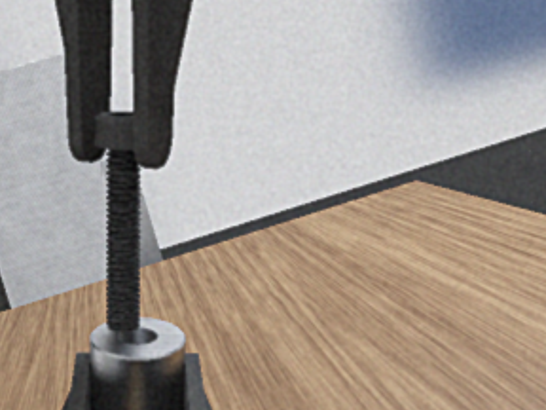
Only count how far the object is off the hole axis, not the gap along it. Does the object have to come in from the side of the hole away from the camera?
Yes
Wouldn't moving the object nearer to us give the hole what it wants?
Yes
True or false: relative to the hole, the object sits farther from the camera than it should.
True
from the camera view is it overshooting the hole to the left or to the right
to the left
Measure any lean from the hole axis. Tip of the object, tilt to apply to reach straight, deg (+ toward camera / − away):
2°
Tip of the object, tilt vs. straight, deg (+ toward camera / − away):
-2°
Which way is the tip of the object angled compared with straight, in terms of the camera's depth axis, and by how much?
Away from the camera, 2°
